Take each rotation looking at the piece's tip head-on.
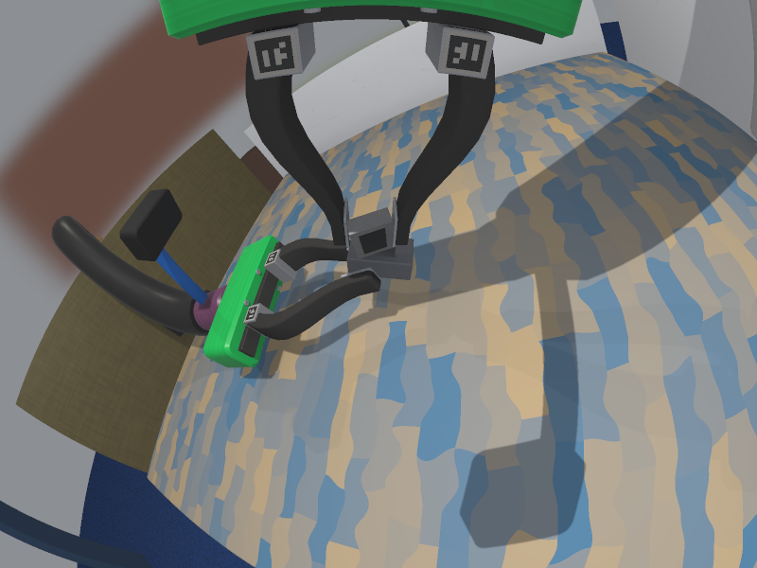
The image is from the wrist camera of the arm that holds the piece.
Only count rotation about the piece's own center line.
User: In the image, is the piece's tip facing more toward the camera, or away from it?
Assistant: away
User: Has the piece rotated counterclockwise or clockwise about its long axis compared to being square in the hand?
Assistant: clockwise
